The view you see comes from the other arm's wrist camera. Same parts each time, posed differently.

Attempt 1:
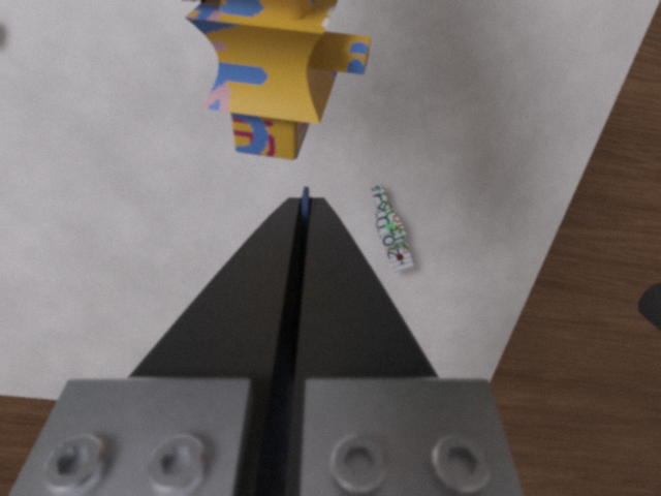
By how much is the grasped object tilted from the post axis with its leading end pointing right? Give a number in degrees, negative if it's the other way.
-1
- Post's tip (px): (305, 190)
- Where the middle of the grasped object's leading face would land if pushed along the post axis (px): (279, 190)

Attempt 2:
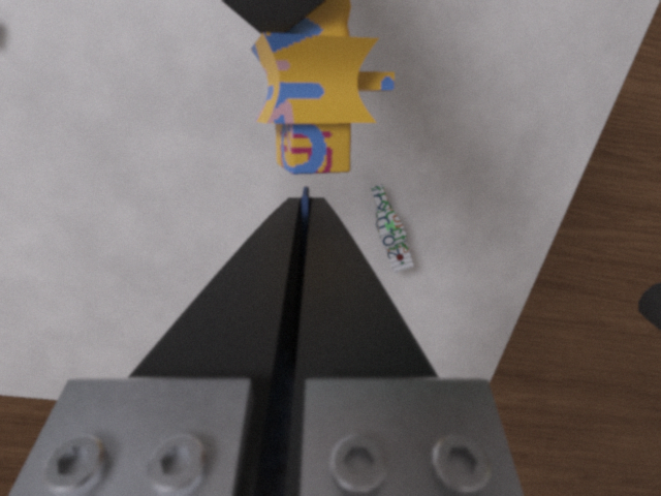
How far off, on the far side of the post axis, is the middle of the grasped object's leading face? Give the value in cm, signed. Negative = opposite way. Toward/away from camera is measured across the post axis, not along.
0.08
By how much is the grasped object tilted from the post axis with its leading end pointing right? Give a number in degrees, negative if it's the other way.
0
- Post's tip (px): (305, 190)
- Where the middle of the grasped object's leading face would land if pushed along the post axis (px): (311, 189)
